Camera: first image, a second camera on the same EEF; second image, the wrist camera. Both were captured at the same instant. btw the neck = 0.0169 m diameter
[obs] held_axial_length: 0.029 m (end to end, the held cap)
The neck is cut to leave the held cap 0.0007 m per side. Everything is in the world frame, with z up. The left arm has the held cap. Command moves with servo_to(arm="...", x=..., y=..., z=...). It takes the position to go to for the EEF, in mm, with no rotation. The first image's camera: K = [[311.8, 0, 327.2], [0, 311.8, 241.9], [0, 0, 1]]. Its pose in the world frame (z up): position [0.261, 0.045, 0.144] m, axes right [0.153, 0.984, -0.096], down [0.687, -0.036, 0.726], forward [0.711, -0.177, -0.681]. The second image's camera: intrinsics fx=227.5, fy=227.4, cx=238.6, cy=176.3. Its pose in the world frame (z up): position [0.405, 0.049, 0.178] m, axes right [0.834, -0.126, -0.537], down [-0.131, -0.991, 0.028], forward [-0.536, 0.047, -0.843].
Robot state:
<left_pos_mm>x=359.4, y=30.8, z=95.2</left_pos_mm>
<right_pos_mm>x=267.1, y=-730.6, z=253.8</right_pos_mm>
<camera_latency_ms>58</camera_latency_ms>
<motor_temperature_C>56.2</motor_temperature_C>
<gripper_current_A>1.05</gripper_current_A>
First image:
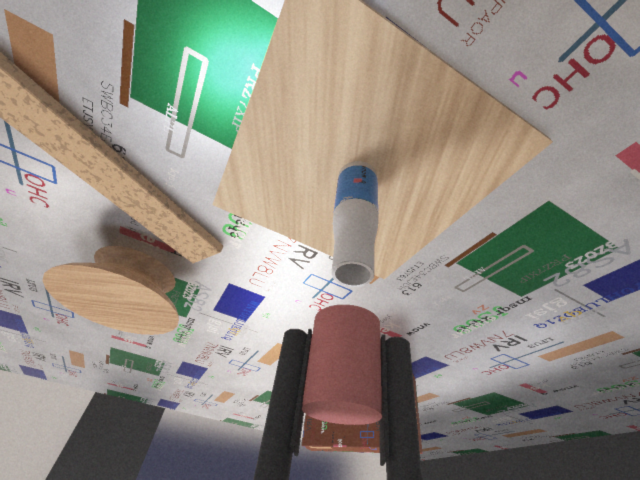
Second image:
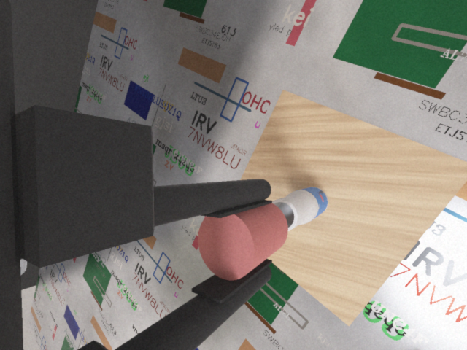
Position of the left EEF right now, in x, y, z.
x=359.4, y=30.8, z=95.2
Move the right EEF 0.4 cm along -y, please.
servo_to(arm="right", x=267.1, y=-734.6, z=253.8)
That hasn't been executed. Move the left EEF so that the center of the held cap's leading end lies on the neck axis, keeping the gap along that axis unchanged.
servo_to(arm="left", x=359.5, y=31.9, z=95.2)
